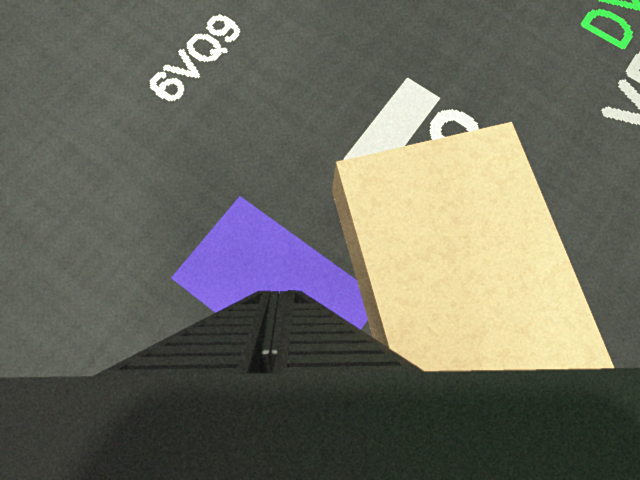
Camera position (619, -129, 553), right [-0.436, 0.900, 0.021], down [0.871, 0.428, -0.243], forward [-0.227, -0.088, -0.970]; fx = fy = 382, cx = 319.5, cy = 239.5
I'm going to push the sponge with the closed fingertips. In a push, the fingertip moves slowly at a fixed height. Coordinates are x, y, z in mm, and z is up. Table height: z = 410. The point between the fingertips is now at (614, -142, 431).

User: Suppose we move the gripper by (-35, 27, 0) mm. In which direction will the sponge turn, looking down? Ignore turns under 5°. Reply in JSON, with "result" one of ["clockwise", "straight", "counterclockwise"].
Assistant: {"result": "clockwise"}

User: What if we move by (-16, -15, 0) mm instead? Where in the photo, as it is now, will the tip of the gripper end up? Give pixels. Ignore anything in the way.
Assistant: (261, 237)
